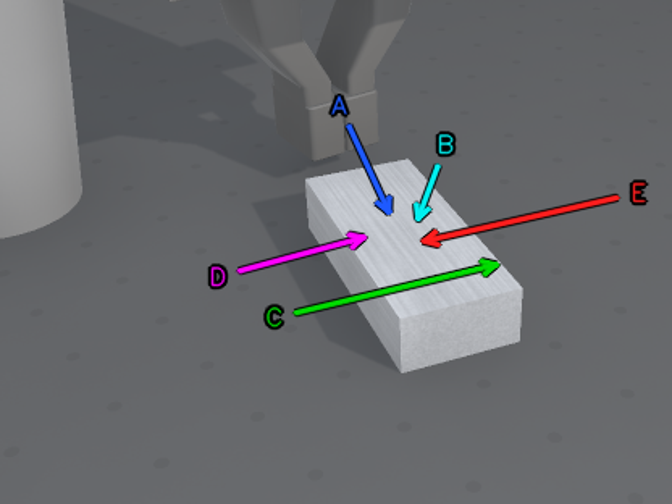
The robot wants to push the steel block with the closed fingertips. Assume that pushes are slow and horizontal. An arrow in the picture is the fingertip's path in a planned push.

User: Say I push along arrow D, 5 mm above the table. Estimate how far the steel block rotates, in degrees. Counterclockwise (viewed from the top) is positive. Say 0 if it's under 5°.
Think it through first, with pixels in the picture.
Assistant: The push goes from [239, 270] to [363, 237].
In the picture, it goes mostly right.
The center of mass is at [405, 254]. Projected to the push's height, it's at [405, 263].
The push's line passes above the center of mass.
Pushing right, above the center of mass, turns it clockwise.
Answer: -30
